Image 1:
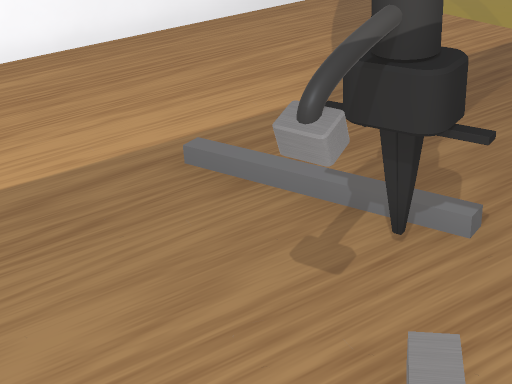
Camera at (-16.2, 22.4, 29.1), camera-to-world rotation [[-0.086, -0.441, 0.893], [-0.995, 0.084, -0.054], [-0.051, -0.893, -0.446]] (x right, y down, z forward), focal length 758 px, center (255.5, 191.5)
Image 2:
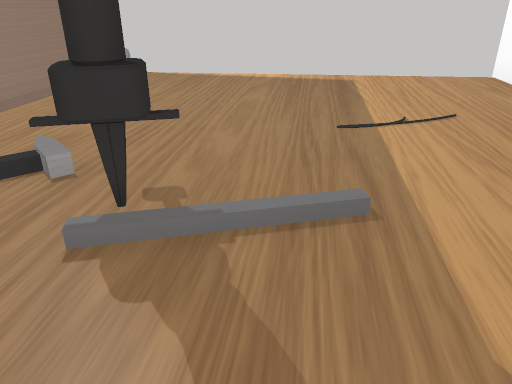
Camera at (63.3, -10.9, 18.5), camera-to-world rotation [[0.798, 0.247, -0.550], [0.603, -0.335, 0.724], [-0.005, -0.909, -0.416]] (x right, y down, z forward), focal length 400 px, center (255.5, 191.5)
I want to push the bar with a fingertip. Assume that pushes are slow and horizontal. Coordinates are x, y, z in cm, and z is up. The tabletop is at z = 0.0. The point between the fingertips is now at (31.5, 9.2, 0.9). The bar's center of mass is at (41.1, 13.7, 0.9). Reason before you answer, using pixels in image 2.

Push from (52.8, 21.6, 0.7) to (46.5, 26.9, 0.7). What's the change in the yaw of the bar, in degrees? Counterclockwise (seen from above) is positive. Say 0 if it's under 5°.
Center of mass: (226, 216)
Path: (379, 221) to (342, 186)
Looking along the push, its line passes 13.5 cm right of the center of mass.
Pushing on the right turns it counterclockwise.
Answer: 17
